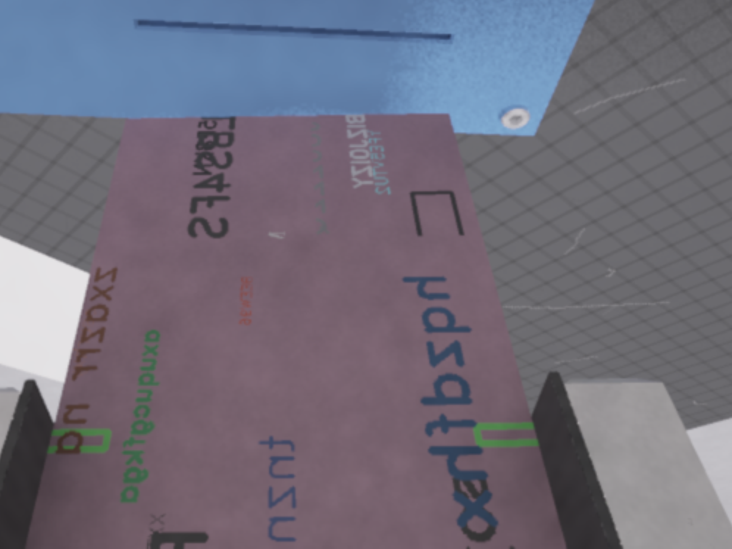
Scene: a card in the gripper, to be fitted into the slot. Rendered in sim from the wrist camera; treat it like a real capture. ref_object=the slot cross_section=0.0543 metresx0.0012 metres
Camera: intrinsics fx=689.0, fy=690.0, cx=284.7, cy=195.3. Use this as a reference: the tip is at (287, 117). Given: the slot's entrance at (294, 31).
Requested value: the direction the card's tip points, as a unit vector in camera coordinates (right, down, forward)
[-0.01, -0.72, 0.69]
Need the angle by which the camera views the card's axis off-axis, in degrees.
40
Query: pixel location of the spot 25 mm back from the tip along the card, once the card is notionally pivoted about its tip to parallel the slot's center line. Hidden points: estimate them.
(284, 237)
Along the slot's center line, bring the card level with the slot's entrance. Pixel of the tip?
(288, 63)
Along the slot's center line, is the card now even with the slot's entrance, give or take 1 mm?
No
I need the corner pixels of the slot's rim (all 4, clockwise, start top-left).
(142, 21), (445, 35), (443, 41), (143, 27)
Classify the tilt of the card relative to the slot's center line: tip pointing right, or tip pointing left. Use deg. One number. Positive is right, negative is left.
-2
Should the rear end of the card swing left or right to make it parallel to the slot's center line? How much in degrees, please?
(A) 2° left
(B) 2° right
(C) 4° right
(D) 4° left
A
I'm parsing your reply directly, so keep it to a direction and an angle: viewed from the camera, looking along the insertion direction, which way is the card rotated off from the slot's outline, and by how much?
counterclockwise 3°
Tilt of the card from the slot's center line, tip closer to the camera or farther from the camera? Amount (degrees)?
4° farther
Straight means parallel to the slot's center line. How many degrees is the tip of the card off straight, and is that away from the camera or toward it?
4°, away from the camera
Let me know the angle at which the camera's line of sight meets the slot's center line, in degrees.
37
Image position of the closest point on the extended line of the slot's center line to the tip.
(293, 85)
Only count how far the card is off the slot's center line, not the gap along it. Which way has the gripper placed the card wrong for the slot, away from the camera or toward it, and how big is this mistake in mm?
Away from the camera, 7.0 mm.
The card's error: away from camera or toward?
Away from the camera.
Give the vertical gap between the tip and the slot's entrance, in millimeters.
13.9
